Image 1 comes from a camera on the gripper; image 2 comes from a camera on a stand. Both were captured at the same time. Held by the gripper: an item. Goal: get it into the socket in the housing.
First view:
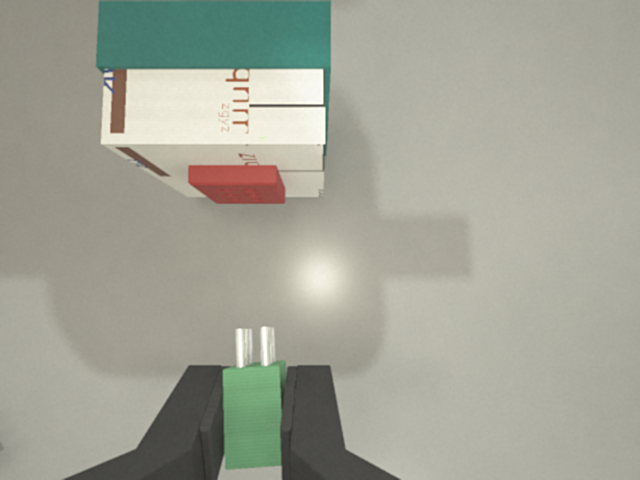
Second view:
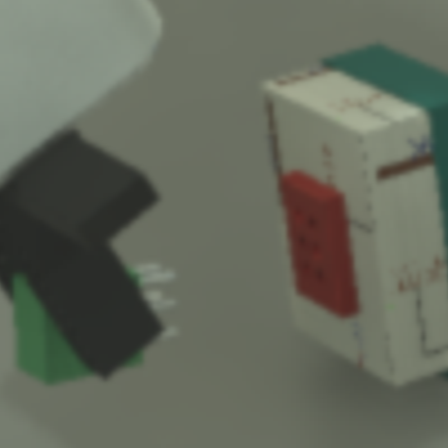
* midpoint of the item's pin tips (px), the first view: [255, 328]
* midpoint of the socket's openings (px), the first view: [242, 195]
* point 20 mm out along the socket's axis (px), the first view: [240, 284]
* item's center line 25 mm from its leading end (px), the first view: [260, 450]
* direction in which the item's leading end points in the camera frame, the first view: [-0.07, -0.98, 0.21]
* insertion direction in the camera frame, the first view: [0.00, -1.00, 0.09]
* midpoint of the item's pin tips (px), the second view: [166, 301]
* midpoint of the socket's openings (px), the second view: [309, 247]
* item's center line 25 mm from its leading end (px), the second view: [34, 329]
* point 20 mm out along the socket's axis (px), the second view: [207, 279]
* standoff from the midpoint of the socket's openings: 29.7 mm
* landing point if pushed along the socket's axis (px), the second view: [318, 252]
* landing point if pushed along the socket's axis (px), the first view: [257, 195]
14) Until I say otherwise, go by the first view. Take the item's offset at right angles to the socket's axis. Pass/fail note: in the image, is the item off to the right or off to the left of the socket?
Off to the right
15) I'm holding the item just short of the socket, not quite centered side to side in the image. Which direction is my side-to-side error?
Rightward.
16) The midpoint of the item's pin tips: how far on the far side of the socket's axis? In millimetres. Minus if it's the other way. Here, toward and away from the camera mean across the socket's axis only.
-0.6
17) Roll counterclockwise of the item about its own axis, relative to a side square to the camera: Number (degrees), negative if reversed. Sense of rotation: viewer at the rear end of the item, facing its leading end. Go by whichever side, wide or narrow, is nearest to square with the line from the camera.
9
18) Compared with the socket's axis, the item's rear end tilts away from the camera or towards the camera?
towards
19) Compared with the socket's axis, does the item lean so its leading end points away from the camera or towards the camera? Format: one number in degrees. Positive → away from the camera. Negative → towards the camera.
8
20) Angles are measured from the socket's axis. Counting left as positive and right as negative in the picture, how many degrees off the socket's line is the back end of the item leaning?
-3°
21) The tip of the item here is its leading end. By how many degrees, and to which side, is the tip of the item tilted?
3° to the left
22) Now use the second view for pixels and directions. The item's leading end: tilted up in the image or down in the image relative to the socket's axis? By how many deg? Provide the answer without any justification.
down, 5°
